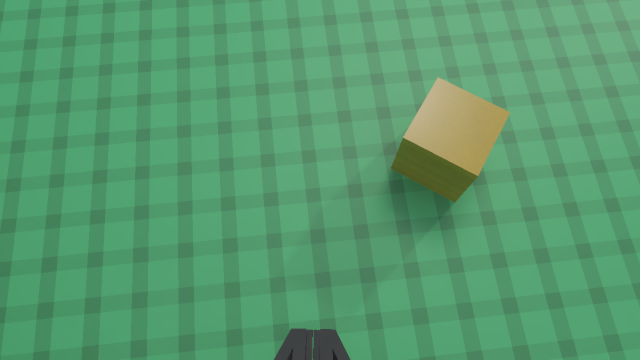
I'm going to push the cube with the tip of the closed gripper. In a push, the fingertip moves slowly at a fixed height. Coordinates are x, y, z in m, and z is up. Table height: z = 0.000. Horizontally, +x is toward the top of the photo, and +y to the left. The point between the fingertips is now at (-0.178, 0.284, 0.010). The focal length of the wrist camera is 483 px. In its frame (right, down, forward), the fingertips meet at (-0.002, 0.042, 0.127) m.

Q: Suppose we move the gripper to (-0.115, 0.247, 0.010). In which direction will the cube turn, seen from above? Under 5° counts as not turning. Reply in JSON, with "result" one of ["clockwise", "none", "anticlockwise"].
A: {"result": "clockwise"}

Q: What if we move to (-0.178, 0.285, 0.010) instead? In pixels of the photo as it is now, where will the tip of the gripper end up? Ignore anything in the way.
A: (307, 341)

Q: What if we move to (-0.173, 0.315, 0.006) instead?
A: (200, 324)

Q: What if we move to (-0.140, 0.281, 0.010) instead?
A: (322, 205)

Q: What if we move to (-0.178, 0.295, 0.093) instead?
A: (210, 302)
